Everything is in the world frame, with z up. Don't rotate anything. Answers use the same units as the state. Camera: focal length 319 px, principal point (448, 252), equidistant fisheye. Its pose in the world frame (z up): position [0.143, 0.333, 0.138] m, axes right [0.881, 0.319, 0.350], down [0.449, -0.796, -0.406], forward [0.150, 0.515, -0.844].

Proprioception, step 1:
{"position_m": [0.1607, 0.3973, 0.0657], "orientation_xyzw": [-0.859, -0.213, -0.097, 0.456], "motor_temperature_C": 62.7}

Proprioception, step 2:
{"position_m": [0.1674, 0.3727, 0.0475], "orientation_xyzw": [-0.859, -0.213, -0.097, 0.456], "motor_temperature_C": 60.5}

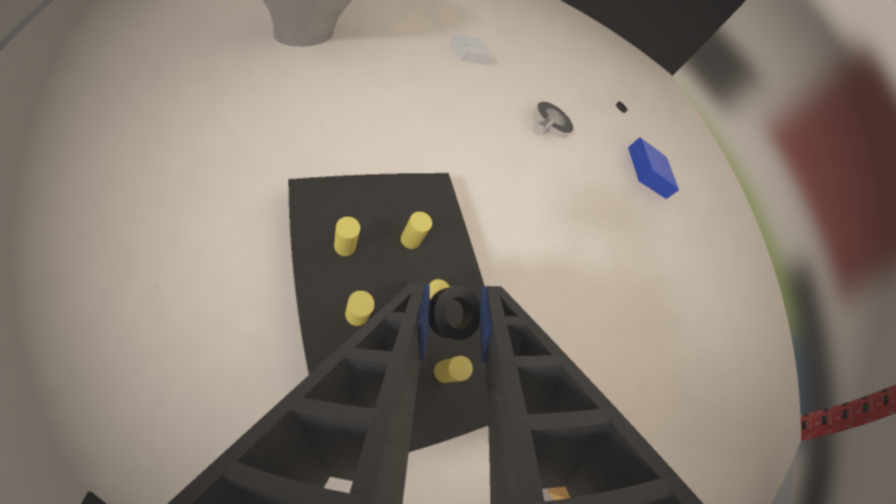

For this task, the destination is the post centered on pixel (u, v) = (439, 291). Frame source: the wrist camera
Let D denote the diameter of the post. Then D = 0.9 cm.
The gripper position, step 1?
[0.1607, 0.3973, 0.0657]
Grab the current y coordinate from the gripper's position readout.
0.3727 m
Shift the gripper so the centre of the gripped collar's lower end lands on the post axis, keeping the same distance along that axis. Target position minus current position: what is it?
[-0.0035, 0.0110, 0.0000]
